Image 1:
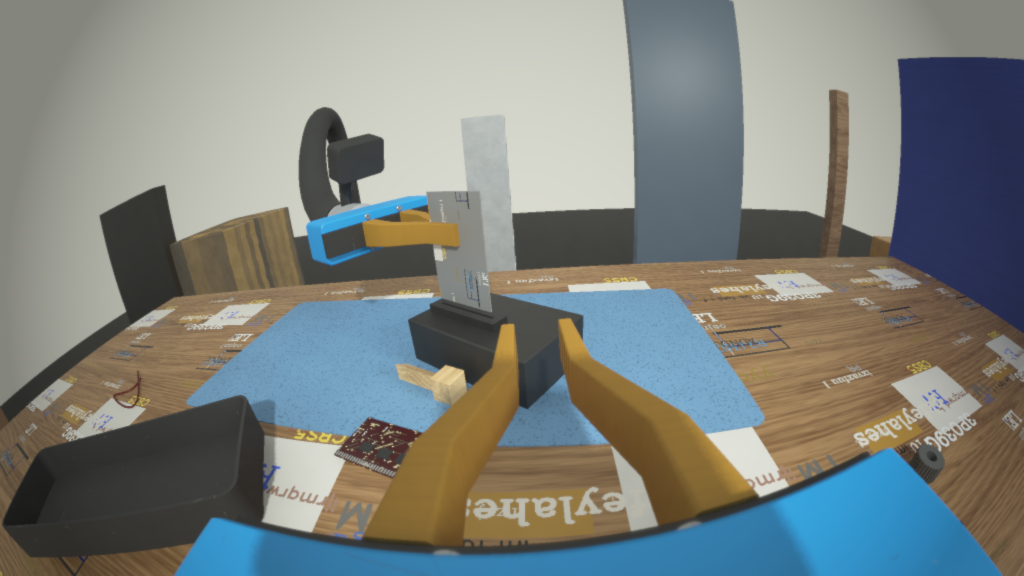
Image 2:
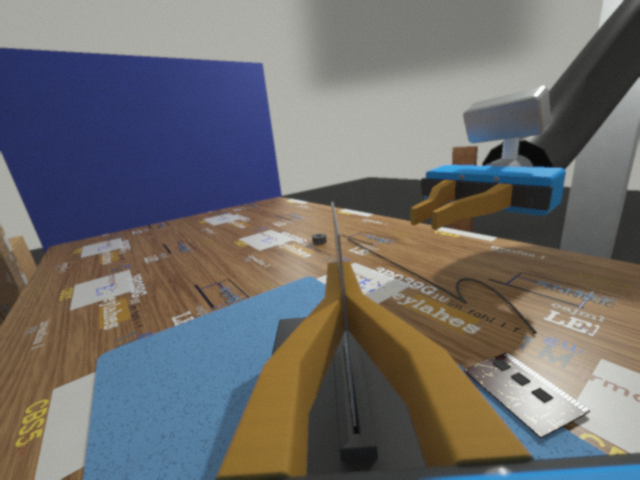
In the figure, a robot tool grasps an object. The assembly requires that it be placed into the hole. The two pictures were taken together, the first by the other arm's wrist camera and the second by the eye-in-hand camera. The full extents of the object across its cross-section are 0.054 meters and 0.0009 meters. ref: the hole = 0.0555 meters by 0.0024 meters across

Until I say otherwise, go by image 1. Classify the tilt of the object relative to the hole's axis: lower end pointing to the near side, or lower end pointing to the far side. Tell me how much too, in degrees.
0 degrees
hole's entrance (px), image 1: (465, 309)
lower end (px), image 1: (464, 304)
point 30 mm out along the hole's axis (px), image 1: (460, 272)
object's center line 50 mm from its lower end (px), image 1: (456, 240)
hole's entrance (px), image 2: (350, 382)
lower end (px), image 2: (348, 377)
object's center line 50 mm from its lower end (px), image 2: (341, 291)
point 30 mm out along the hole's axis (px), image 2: (345, 333)
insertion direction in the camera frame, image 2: [0.10, 0.94, 0.32]
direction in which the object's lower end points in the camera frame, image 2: [0.10, 0.94, 0.32]
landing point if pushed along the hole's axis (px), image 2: (349, 382)
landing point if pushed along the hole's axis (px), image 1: (465, 309)
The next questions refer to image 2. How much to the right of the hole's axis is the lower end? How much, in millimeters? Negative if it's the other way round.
0
